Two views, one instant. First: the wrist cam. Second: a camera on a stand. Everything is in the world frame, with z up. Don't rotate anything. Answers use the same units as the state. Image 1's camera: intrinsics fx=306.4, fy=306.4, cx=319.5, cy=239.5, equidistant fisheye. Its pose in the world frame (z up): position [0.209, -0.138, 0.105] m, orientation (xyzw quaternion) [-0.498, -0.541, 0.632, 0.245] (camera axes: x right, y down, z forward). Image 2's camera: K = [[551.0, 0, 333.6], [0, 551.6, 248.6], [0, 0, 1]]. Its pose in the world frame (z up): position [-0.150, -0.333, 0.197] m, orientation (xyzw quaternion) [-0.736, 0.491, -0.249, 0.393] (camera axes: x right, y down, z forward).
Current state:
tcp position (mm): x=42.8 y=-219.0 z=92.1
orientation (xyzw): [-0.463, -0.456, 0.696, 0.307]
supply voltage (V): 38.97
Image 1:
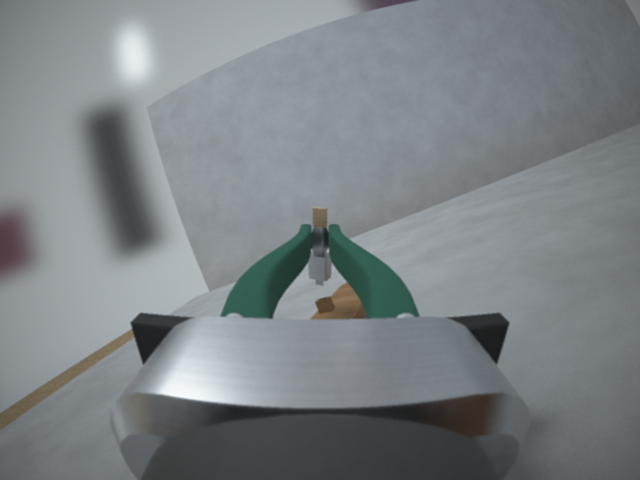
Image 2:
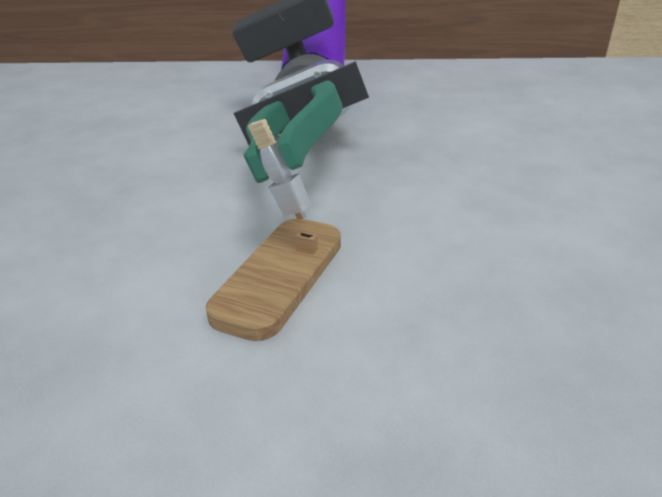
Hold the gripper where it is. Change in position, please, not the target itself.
x=0.0 y=0.0 z=0.0
